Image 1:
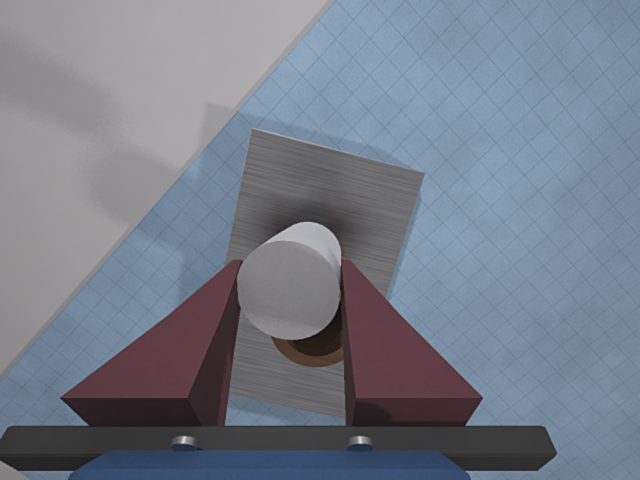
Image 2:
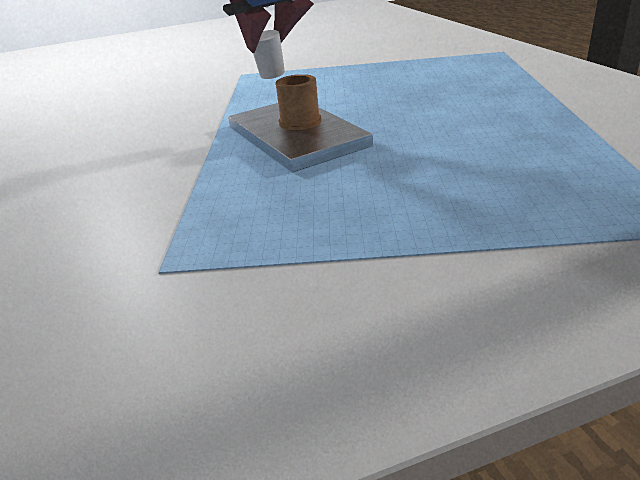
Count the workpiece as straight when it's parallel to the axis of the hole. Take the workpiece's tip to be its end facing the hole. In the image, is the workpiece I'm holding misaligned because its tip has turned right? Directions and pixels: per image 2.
Yes

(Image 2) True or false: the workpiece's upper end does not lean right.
true

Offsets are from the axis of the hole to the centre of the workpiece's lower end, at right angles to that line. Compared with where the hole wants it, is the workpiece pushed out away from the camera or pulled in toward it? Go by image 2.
Pushed out

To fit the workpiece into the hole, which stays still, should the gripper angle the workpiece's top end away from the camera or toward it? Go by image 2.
Angle the top end 5 degrees away from the camera.

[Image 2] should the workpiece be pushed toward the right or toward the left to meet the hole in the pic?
toward the right

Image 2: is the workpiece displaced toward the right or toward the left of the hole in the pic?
toward the left
